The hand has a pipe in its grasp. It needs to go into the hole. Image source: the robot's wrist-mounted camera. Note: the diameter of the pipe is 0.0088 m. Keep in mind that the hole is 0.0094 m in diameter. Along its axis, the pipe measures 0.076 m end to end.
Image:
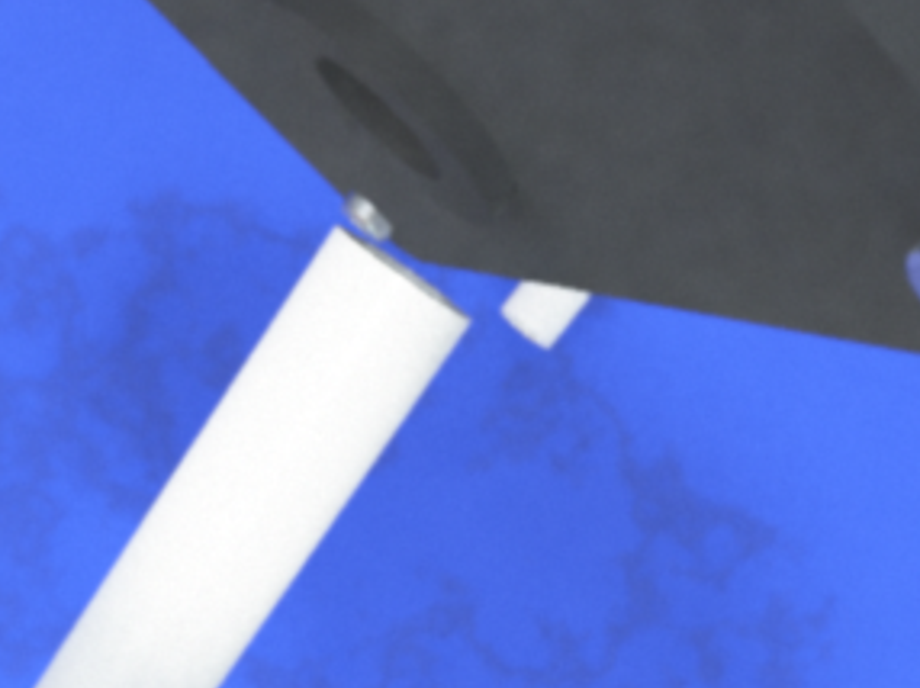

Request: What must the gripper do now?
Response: Tilt the pipe's tail end 8° left and 12° closer to the camera, pivoting on its leading end. Move the pipe 6 mm left and 4 mm farther from the camera. Then slide it straight in.
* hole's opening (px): (377, 119)
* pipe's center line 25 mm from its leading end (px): (155, 643)
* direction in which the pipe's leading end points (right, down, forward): [0.55, -0.77, -0.33]

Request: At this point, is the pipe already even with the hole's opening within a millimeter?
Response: no
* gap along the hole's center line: 6 mm
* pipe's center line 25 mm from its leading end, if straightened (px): (97, 621)
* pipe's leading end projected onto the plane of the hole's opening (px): (475, 192)
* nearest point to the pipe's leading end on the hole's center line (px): (309, 197)
